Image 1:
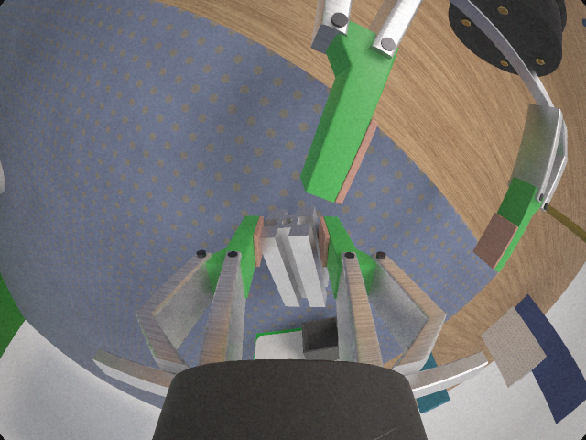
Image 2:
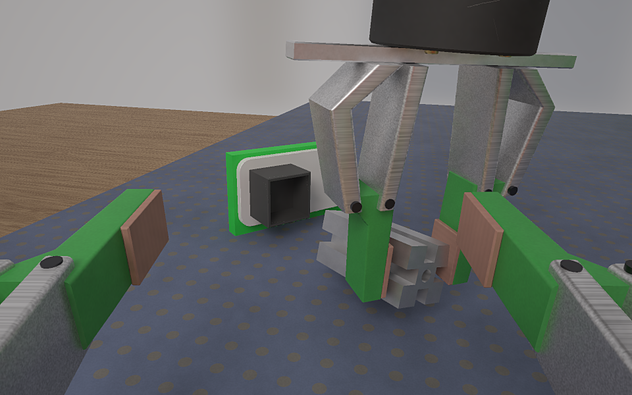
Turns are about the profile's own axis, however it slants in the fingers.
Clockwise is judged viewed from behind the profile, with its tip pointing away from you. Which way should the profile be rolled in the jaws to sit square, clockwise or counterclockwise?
counterclockwise

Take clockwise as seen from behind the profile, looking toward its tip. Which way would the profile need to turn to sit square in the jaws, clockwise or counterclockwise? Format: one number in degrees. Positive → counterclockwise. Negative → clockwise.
12

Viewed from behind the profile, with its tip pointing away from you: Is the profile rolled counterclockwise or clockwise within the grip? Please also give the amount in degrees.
clockwise, 12°
